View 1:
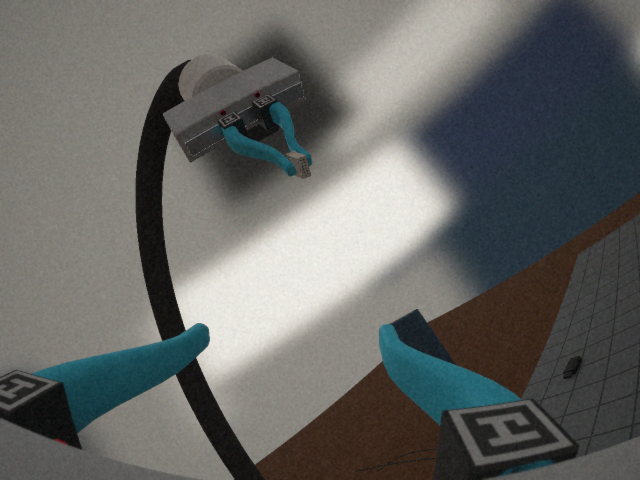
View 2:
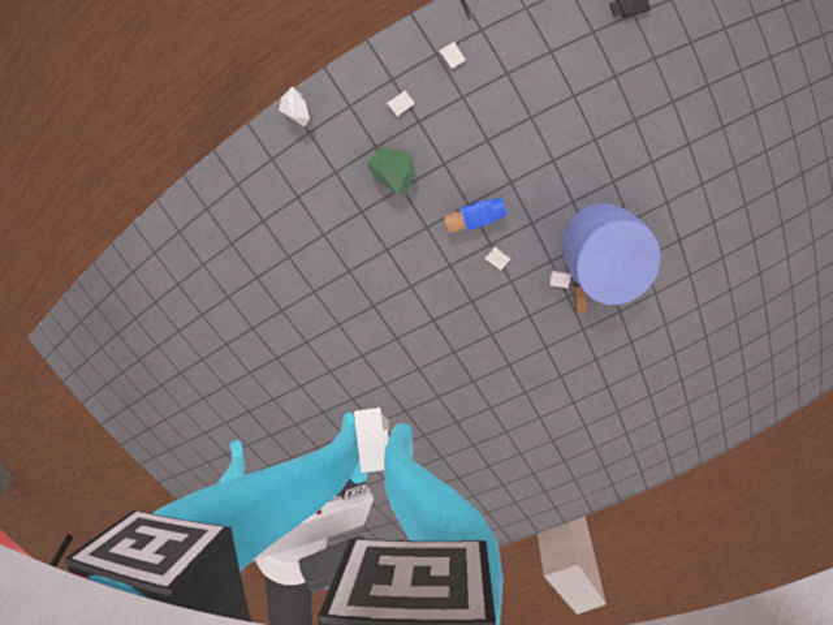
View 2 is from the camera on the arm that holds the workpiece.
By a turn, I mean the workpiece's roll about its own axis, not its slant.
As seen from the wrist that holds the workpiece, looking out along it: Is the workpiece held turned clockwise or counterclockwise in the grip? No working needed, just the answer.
counterclockwise
